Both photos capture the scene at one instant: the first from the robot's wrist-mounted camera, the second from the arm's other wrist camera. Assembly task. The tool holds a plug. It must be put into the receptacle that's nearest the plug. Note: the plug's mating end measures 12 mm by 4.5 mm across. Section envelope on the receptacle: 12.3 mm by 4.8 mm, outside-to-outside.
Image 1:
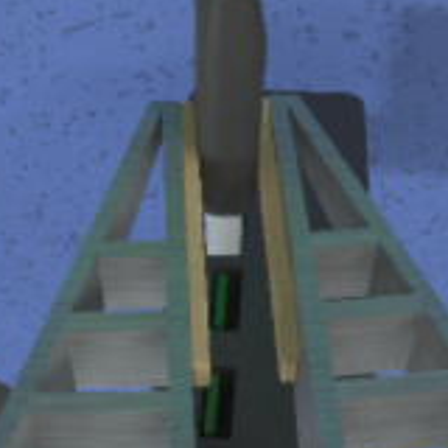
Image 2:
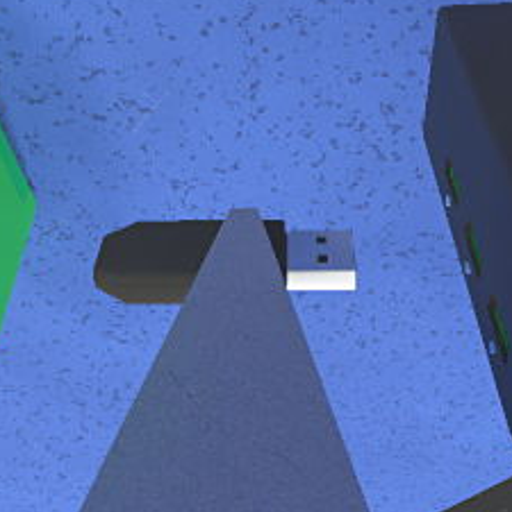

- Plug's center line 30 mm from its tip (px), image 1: [227, 62]
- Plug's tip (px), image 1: [221, 221]
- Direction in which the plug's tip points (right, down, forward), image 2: [1.00, -0.01, -0.02]
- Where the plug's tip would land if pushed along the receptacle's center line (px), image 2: [472, 253]
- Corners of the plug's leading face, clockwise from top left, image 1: [203, 190], [234, 189], [240, 255], [207, 256]
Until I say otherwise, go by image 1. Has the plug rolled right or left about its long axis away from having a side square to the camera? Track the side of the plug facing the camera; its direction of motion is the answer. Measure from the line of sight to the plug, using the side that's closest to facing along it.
Right
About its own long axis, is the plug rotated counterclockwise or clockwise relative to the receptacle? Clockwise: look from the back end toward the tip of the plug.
Counterclockwise
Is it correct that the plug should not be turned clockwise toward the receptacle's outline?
No
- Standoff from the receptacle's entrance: 21.2 mm
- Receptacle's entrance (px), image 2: [472, 247]
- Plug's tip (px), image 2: [353, 259]
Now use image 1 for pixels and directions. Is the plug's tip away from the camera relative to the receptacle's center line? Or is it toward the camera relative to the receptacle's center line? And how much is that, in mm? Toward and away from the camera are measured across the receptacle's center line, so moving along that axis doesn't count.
Toward, 0.6 mm
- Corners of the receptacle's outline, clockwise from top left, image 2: [467, 214], [482, 262], [478, 281], [463, 233]
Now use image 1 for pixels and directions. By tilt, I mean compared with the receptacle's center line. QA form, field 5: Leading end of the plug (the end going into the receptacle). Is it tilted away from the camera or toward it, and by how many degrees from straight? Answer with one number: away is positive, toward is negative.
-2.0°
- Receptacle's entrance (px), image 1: [226, 297]
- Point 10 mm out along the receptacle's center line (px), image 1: [227, 262]
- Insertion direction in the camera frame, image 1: [0.05, 0.77, 0.64]
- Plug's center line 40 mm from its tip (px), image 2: [129, 261]
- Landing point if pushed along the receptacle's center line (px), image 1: [219, 301]
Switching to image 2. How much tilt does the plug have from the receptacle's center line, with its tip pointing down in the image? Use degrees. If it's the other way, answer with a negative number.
2.1
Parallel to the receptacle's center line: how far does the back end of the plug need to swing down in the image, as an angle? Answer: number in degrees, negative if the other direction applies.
2.1
